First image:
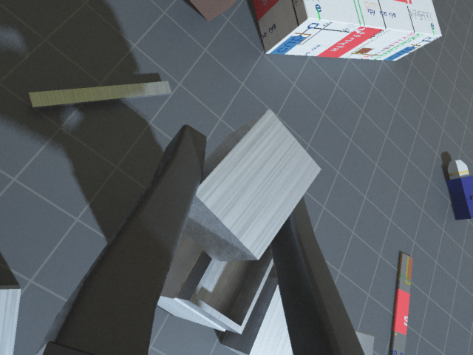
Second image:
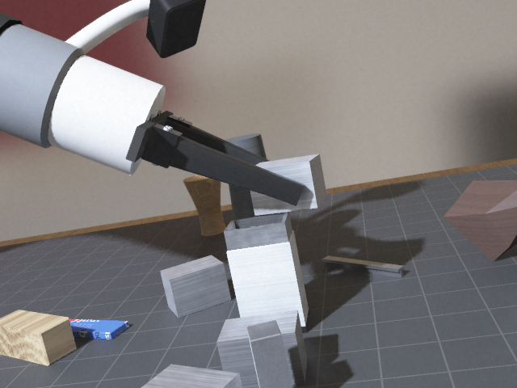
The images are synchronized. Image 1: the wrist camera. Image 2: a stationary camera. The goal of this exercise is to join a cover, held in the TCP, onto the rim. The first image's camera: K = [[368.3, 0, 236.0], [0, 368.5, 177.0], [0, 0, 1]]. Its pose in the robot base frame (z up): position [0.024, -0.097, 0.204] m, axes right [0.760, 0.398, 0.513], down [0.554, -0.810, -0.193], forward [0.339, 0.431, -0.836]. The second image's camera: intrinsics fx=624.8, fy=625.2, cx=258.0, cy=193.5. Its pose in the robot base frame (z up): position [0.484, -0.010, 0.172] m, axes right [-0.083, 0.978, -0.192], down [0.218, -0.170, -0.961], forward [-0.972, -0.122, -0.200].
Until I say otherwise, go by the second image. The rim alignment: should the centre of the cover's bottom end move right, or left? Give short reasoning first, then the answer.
Leading end at (291, 206), rim at (256, 221)
Gap along the axis ≈ 0.7 mm
Pushed straight on, it lands at (291, 207)
Its miss has a component of 36.9 px right
Scale that way ≈ 1.51 px/mm
Offset = 36.9 / 1.51 = 24.4 mm
=> left
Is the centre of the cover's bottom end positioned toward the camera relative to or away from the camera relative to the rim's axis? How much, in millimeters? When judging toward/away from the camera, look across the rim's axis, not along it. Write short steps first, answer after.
The second image: leading end at (291, 206), rim at (256, 221)
The first image: leading end at (221, 195), rim at (239, 271)
Let g be the gap along the axis, d the offset away from the second image's camera, and s the offset to the right in the second image
s ≈ 24.4 mm
In the second image it looks 5.1 mm out along the axis: 0.97 g + 0.24 d - 0.01 s = 5.1
In the first image it looks -8.2 mm out along the axis: 0.52 g - 0.81 d + 0.28 s = -8.2
Solving: g = 0.8 mm, d = 19.1 mm
=> away, 19.1 mm
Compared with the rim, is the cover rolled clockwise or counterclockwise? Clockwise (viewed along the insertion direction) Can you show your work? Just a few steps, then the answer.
Across its leading end, its midline runs from (261, 210) to (322, 203)
Matched to the rim, that would run from (260, 211) to (323, 201)
So it's rolled about 10° clockwise
=> clockwise
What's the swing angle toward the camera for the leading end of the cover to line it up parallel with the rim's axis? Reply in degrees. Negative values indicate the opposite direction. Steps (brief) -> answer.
If it were straight, the cover would be seen about 77° from end-on
It's seen about 78° from end-on
Its back end leans 78 - 77 = 1° away from the camera, so its leading end points toward the camera
=> -1
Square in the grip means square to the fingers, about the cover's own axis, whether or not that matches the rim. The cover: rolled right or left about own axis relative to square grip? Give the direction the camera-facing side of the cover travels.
left
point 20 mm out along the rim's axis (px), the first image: (268, 272)
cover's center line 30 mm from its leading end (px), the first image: (262, 180)
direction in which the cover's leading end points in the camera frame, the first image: [-0.49, 0.21, 0.85]
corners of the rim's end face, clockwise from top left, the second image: (231, 220), (288, 211), (284, 222), (223, 231)
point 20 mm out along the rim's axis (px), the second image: (250, 191)
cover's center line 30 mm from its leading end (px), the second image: (283, 163)
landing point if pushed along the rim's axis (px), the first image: (220, 195)
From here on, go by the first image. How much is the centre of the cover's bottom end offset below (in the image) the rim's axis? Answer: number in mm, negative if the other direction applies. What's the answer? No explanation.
-30.7
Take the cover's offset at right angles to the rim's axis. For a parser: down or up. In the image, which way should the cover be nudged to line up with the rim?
down
